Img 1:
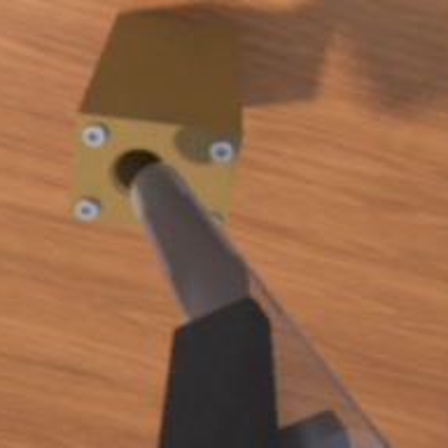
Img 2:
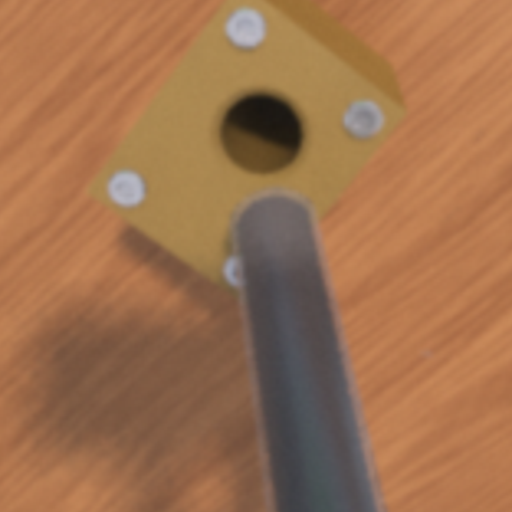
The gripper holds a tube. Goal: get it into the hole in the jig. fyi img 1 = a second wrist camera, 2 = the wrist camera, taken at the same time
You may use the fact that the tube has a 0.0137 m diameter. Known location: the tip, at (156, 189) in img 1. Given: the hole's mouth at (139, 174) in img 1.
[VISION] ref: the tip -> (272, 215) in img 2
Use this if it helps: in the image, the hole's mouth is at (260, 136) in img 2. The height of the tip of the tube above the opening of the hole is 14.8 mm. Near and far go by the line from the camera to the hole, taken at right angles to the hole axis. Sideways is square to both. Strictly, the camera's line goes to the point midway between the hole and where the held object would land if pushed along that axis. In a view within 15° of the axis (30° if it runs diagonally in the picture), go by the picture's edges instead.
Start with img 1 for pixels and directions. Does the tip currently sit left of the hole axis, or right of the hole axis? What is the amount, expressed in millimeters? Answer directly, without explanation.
Right, 5.3 mm

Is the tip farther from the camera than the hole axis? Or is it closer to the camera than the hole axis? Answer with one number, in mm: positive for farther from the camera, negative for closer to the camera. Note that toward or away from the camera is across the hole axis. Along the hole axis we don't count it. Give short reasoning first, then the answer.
Img 1: tip at (156, 189), hole at (139, 174)
Img 2: tip at (272, 215), hole at (260, 136)
Let g be the gap along the axis, d the offset away from img 1's camera, and s the offset to the right in img 1
s ≈ 5.3 mm
In img 1 it looks 2.9 mm out along the axis: 0.65 g + 0.76 d - 0.02 s = 2.9
In img 2 it looks 7.5 mm across the axis (right is positive): -0.98 d - 0.21 s = 7.5
Solving: g = 14.9 mm, d = -8.8 mm
Final answer: -8.8

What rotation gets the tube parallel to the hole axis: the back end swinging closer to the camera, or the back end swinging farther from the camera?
Farther

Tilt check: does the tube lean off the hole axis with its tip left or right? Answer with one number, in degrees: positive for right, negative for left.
-12
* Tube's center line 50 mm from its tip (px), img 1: (206, 274)
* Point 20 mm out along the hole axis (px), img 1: (128, 229)
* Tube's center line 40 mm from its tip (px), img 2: (313, 436)
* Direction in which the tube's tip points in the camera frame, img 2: [-0.21, -0.67, 0.72]
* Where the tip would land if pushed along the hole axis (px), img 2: (280, 190)
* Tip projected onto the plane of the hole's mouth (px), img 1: (162, 151)

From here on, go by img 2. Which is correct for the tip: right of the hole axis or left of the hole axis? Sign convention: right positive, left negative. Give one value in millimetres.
6.8

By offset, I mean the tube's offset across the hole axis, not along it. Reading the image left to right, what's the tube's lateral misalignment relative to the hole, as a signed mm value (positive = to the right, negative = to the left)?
+6.8 mm
